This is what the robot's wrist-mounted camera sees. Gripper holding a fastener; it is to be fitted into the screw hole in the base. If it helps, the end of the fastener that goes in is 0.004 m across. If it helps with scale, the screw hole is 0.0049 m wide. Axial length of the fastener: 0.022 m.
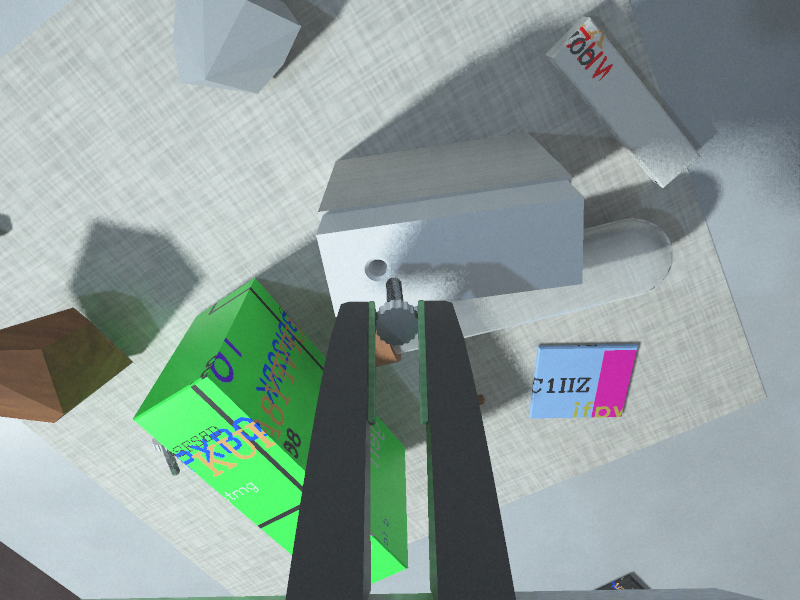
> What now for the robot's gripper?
Shift the fastener 4 mm left and 2 mm to the near side. Then push it straight in.
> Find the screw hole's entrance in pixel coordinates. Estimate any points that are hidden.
(377, 269)
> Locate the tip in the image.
(393, 284)
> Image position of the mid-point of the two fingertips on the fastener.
(396, 304)
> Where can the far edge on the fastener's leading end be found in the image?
(393, 291)
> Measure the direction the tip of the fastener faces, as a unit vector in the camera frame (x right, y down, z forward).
[-0.05, -0.45, 0.89]
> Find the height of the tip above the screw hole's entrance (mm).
4
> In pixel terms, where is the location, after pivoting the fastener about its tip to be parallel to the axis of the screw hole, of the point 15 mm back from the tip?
(393, 314)
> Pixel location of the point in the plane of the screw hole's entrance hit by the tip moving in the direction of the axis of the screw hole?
(393, 277)
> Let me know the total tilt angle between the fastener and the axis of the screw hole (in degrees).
3
